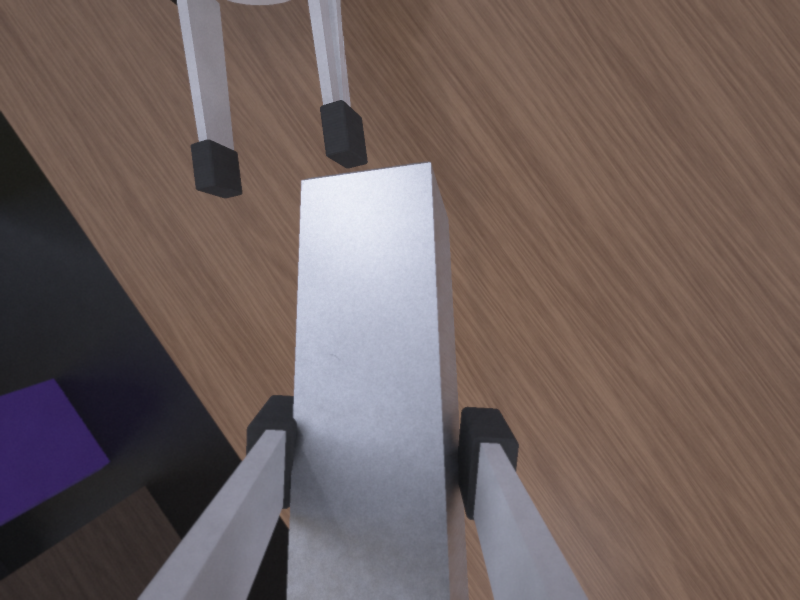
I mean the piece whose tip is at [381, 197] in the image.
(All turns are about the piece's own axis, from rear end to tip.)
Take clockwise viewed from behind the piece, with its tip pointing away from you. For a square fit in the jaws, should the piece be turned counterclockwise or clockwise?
clockwise

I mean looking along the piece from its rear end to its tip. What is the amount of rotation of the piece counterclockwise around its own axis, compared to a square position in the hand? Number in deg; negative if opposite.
+15
